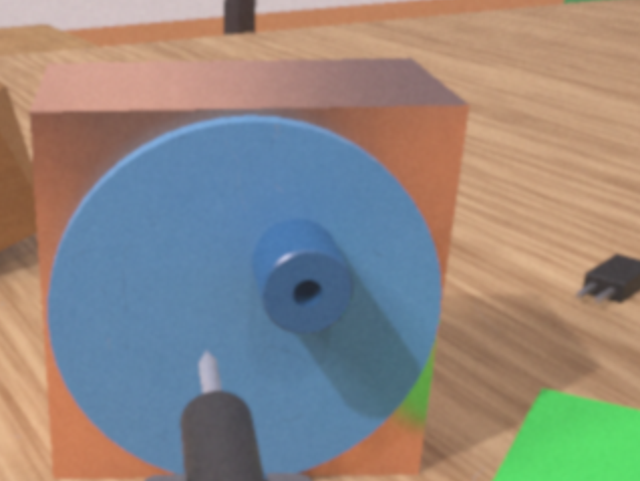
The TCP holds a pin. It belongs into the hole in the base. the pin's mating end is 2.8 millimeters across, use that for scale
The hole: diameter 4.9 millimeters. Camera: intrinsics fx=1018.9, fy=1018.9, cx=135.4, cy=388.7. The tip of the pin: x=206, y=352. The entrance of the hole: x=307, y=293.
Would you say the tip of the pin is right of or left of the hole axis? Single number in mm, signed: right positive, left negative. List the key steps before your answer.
Tip at x=206, y=352, hole at x=307, y=293
Gap along the axis ≈ 7.7 mm
Pushed straight in, it lands at x=203, y=331
Its miss has a component of 109.8 px left
Scale that way ≈ 6.13 px/mm
Offset = 109.8 / 6.13 = 17.9 mm
So: -17.9
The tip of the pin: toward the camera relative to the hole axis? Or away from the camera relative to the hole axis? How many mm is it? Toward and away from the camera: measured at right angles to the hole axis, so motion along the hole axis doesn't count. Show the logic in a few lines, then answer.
Tip at x=206, y=352, hole at x=307, y=293
Gap along the axis ≈ 7.7 mm
Pushed straight in, it lands at x=203, y=331
Its miss has a component of 11.4 px away from the camera
Scale that way ≈ 5.52 px/mm
Offset = 11.4 / 5.52 = 2.1 mm
So: away, 2.1 mm
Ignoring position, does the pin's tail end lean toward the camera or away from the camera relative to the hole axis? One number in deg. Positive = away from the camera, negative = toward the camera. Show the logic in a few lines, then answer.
If it were straight, the pin would be seen about 27° from end-on
It's seen about 27° from end-on
Its tail end leans 27 - 27 = 0°
So: 0
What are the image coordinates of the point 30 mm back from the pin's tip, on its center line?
x=220, y=452
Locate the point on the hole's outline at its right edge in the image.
x=322, y=289
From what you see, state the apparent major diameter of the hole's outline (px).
30 px
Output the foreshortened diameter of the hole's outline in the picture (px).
27 px
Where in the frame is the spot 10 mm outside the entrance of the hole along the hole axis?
x=317, y=319
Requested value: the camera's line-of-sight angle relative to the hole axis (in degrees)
25°
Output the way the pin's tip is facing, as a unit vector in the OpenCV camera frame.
[0.00, -0.48, 0.88]
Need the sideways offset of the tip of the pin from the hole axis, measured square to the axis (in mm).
18.0 mm
